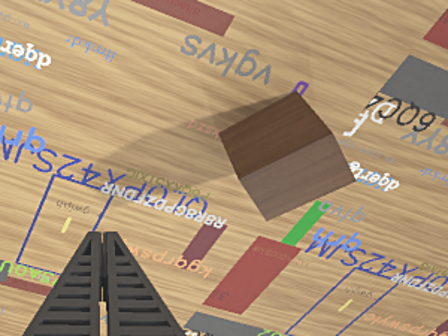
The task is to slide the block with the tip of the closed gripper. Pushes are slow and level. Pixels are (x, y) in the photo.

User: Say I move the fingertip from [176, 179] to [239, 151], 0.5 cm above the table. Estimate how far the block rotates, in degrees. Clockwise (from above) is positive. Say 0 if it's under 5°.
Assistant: 0
